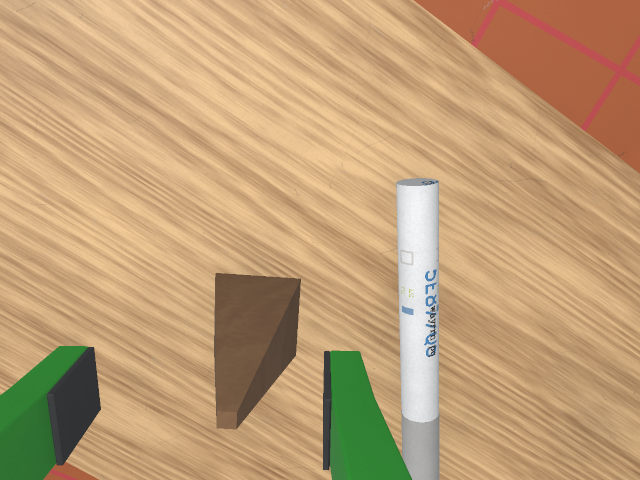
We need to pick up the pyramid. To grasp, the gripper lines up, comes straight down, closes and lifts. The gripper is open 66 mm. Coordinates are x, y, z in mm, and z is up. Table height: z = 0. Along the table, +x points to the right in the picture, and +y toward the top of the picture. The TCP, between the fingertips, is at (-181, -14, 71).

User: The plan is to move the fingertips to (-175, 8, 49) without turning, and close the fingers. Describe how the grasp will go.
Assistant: The fingers miss it, and close on air.
